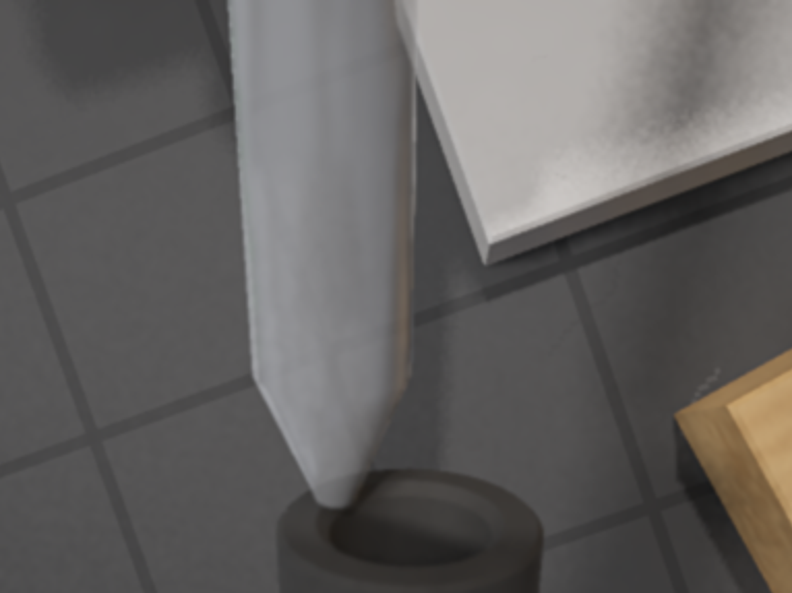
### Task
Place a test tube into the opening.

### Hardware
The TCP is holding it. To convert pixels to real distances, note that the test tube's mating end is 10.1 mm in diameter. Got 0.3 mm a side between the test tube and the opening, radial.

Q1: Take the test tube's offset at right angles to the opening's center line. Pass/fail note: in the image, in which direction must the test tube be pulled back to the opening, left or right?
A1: Right
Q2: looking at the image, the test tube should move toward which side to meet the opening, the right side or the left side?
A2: the right side
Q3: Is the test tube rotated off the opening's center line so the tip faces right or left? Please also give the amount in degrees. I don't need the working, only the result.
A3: 0°
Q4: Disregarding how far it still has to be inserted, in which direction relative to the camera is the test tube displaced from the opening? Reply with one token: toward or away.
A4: away
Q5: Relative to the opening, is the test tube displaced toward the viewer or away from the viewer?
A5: Away from the viewer
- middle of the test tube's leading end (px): (336, 499)
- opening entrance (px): (410, 519)
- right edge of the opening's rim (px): (491, 519)
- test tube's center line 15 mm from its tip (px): (330, 277)
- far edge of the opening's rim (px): (406, 485)
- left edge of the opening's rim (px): (328, 520)
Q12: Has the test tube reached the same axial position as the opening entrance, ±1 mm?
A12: yes
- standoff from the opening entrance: 0 mm
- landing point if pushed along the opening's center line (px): (336, 501)
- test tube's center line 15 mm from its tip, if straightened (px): (330, 277)
